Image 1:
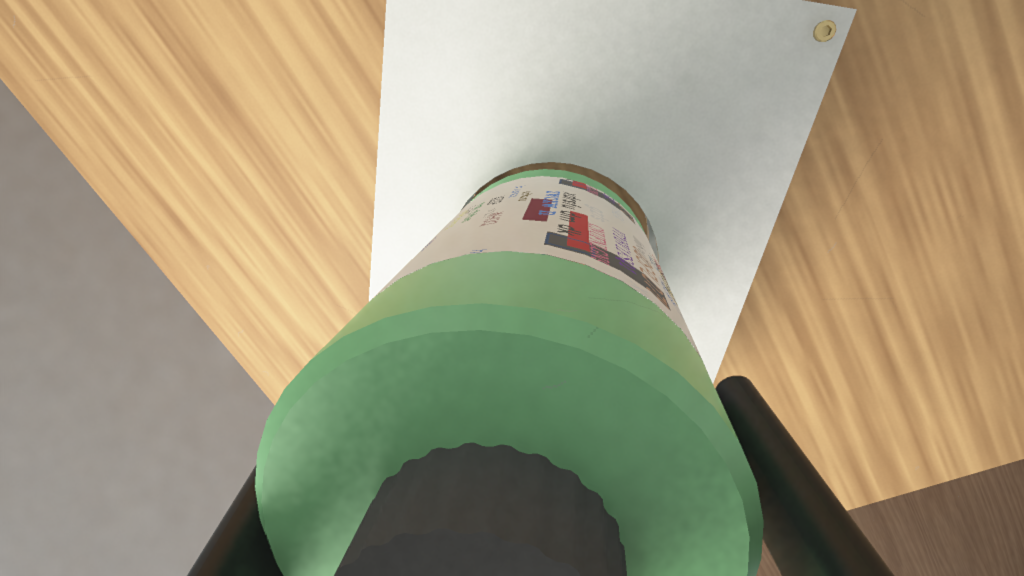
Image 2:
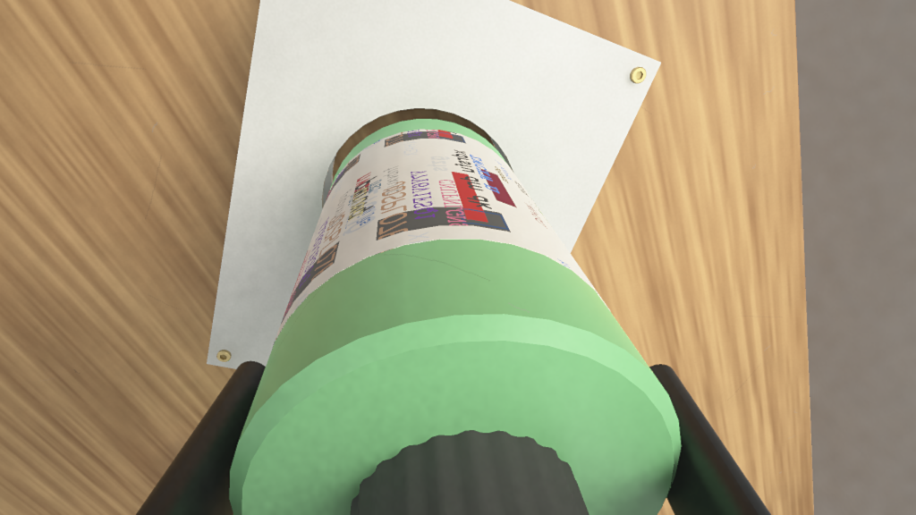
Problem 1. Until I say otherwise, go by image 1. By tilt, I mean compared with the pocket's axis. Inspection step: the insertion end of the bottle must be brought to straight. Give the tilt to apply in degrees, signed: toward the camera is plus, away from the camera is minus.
2°

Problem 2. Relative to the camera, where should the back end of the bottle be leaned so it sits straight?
Away from the camera

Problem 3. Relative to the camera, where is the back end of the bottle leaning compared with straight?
Toward the camera

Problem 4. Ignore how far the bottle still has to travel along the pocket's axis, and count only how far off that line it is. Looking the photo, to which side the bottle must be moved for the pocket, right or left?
Right

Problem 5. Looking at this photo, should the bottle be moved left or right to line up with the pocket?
It should be moved right.
